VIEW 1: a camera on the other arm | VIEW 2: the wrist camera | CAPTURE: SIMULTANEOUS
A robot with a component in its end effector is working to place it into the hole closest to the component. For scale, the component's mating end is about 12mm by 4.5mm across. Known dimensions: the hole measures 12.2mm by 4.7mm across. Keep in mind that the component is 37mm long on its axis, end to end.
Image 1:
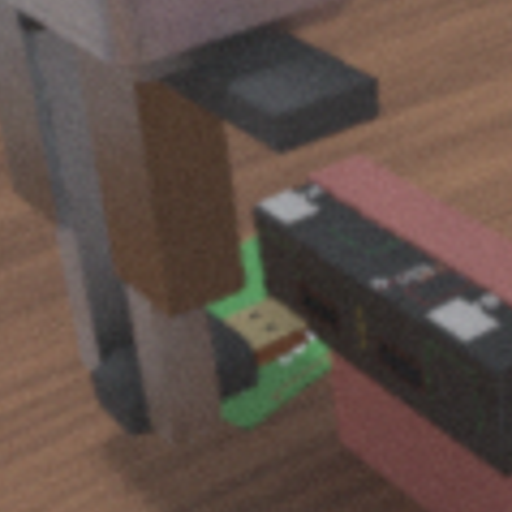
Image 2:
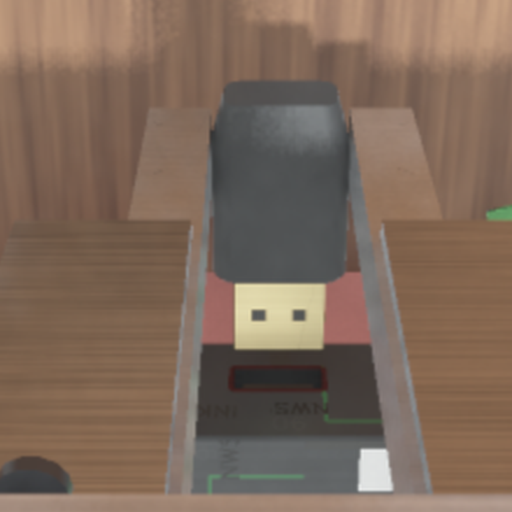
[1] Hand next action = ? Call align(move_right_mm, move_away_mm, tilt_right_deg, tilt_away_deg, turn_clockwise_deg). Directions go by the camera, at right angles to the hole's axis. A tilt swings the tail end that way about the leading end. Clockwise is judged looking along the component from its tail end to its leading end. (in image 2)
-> align(0.0, 0.0, 0, 0, 0)
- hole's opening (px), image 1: (319, 306)
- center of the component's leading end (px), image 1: (290, 320)
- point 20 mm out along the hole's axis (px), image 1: (225, 350)
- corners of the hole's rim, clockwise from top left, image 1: (299, 283), (336, 309), (339, 331), (301, 304)
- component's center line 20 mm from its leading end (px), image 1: (195, 364)
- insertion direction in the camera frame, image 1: [0.81, -0.37, 0.46]
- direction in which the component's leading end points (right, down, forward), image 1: [0.81, -0.37, 0.46]
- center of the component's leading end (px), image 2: (278, 341)
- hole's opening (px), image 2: (277, 378)
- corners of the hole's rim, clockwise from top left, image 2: (234, 368), (321, 368), (323, 389), (233, 389)
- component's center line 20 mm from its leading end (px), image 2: (279, 211)
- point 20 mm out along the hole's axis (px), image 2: (279, 253)
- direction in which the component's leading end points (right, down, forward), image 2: [0.00, 0.91, 0.42]
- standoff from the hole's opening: 6.3 mm
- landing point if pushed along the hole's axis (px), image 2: (277, 378)
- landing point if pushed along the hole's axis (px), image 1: (319, 306)
